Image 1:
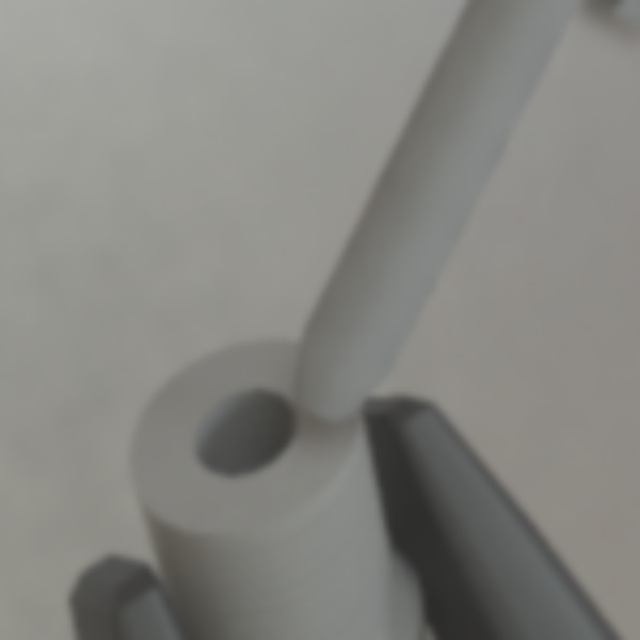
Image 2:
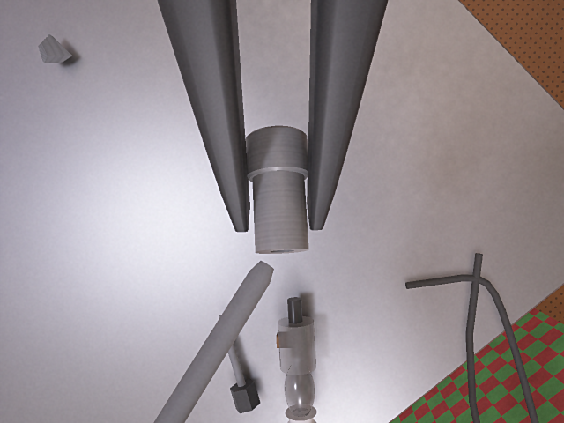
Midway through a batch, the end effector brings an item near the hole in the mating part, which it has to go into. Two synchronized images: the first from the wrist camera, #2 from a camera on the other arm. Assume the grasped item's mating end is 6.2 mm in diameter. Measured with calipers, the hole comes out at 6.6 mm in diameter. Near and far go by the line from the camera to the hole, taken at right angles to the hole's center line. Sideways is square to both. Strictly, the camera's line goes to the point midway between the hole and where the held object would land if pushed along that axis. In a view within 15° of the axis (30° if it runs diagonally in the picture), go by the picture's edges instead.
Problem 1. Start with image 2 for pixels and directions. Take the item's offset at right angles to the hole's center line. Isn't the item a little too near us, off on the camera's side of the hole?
Yes
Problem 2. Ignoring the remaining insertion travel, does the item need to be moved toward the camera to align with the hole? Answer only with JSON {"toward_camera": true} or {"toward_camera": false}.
{"toward_camera": false}
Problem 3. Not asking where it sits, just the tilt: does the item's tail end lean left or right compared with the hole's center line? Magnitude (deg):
34° left
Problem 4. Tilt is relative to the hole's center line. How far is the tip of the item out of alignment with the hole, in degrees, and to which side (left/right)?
34 degrees, right
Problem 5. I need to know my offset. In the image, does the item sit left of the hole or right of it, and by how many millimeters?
Left of it, 4.1 mm
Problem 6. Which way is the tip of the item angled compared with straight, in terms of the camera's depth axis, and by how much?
Away from the camera, 5°
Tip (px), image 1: (324,397)
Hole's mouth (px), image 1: (245,432)
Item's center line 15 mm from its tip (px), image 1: (424,198)
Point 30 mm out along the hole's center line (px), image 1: (159,85)
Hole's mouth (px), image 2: (282,251)
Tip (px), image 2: (267,264)
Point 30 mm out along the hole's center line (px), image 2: (288,368)
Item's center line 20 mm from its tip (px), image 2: (224,333)
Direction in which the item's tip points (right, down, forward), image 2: [0.52, -0.82, 0.23]
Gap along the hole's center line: 0.0037 m
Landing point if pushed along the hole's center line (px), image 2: (266,250)
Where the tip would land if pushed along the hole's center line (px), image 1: (332,435)
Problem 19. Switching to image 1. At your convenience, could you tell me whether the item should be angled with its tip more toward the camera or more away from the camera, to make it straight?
Away
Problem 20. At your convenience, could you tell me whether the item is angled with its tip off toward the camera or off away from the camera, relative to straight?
Toward
